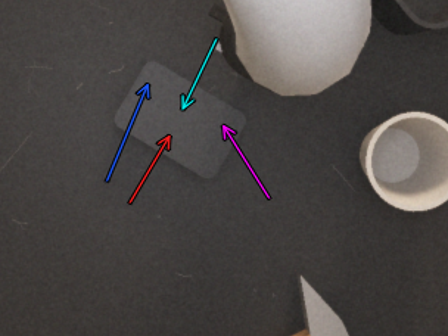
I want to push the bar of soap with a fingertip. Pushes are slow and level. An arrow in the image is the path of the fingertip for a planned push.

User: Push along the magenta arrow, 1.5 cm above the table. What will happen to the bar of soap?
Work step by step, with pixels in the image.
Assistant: The push goes from (269, 198) to (223, 126).
In the image, it goes mostly up.
The center of mass is at (179, 119).
The push's line passes right of the center of mass.
Pushing up, right of the center of mass, turns it counterclockwise.
Answer: It slides, and turns counterclockwise by about 10° (seen from above).
